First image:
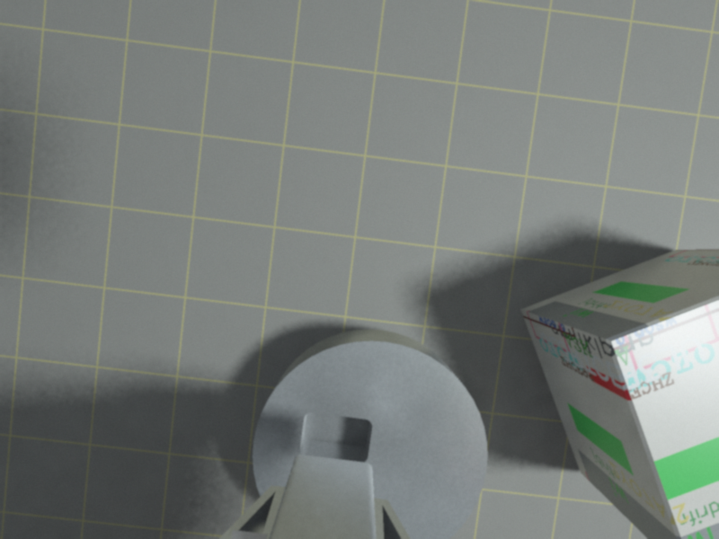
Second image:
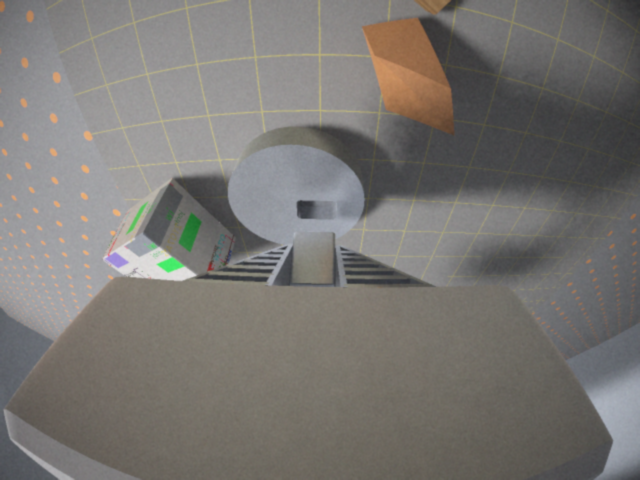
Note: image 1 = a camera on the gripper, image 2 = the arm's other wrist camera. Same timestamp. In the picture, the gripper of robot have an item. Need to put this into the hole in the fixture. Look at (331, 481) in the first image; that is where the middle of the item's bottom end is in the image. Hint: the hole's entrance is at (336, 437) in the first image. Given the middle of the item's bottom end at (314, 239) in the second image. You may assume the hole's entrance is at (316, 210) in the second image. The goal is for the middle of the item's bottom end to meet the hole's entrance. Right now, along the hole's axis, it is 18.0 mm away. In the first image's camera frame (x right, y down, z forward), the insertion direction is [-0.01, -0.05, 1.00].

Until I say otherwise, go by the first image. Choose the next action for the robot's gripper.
It's lined up and straight, so guide it straight in.
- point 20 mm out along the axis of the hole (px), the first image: (331, 485)
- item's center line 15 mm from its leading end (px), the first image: (324, 534)
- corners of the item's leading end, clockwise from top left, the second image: (293, 230), (335, 231), (334, 247), (295, 247)
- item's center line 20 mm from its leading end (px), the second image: (312, 280)
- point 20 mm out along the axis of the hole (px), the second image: (314, 244)
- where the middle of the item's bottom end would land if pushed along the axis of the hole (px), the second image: (316, 209)
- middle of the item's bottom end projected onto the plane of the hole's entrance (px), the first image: (335, 439)
